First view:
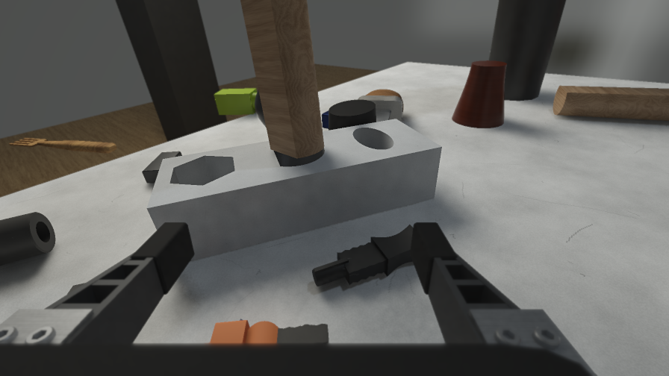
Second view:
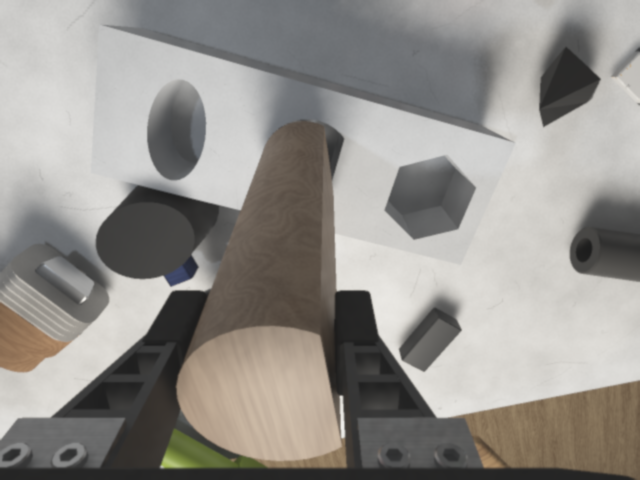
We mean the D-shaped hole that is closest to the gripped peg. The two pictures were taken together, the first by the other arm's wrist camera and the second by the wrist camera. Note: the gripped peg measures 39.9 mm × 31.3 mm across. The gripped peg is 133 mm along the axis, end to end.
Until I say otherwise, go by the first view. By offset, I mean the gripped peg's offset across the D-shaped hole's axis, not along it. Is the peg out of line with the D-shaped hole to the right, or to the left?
right

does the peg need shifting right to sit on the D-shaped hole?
no

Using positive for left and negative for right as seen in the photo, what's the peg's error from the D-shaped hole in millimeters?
-2 mm

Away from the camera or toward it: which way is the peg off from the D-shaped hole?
toward

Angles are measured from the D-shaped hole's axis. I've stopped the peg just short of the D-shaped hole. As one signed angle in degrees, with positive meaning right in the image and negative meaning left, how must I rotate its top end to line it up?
2.0°

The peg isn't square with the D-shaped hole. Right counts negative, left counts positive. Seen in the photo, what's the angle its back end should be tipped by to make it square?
-2.0°

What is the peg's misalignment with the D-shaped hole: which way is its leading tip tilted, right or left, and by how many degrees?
Right, 2.0 degrees

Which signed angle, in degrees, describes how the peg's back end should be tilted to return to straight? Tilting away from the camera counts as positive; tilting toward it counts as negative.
-6.1°

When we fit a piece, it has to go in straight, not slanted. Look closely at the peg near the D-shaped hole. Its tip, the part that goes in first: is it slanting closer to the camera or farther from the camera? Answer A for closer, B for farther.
A
